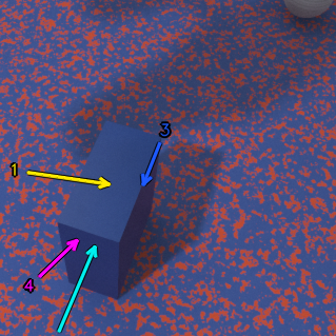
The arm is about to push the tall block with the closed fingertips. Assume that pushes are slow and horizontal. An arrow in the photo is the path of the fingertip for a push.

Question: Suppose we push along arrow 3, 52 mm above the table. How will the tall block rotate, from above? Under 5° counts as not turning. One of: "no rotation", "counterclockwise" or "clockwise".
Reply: clockwise

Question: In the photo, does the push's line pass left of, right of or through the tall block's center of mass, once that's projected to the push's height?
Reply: Right of it

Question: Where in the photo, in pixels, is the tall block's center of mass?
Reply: (112, 214)

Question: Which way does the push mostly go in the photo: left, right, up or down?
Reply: down

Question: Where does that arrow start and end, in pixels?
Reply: From (159, 143) to (143, 184)
